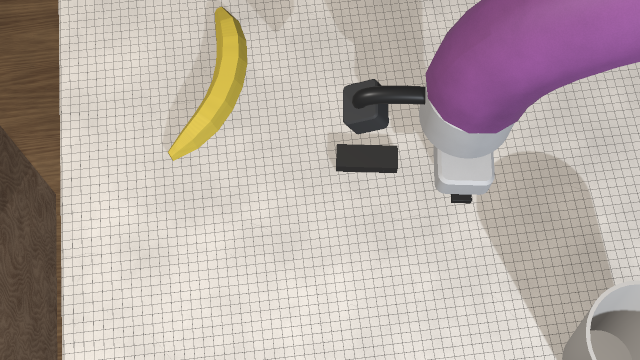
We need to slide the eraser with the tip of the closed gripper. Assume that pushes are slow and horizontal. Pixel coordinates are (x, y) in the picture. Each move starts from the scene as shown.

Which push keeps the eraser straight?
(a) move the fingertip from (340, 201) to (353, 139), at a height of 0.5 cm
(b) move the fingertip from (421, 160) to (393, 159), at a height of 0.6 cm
(b)

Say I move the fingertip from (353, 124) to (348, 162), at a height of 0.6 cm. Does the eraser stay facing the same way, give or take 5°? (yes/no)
no

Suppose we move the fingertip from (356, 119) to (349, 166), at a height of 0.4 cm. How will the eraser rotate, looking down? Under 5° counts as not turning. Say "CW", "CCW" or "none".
CCW

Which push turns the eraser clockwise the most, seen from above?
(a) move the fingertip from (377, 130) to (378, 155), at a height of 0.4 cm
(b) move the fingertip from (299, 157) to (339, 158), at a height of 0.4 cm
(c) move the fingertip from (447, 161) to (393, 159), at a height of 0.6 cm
(a)

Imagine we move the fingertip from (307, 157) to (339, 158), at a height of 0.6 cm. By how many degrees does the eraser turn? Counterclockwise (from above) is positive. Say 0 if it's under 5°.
0

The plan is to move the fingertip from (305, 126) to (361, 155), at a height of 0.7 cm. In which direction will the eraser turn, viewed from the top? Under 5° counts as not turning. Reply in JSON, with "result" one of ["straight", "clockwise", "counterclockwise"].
{"result": "counterclockwise"}

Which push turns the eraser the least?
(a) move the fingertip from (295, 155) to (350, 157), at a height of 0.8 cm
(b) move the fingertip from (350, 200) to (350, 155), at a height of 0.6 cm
(a)

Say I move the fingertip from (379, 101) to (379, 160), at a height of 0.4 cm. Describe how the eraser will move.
It slides, and turns clockwise by about 25° (seen from above).
